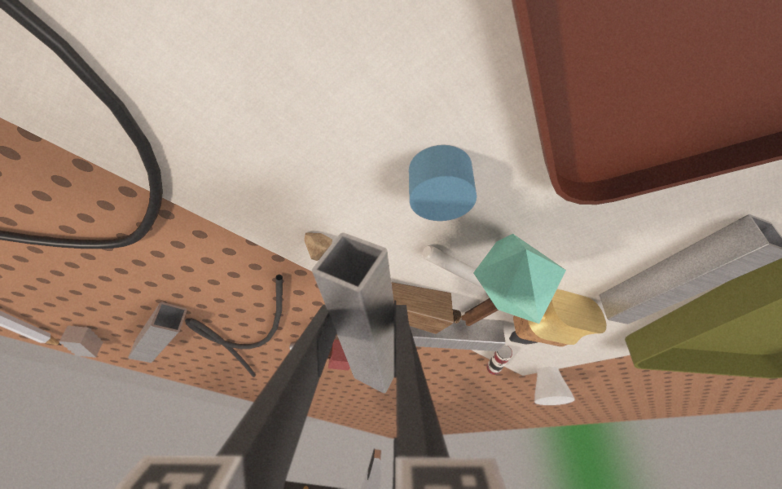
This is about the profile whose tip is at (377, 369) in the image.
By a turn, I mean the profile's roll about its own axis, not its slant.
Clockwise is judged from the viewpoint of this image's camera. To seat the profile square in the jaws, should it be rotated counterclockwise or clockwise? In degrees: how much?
counterclockwise, 27°

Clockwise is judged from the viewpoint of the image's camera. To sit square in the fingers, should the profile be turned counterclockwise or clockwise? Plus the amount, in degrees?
counterclockwise, 27°

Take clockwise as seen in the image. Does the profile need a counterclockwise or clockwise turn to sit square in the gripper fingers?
counterclockwise

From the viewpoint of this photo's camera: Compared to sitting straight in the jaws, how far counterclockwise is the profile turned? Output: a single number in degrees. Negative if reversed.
-27
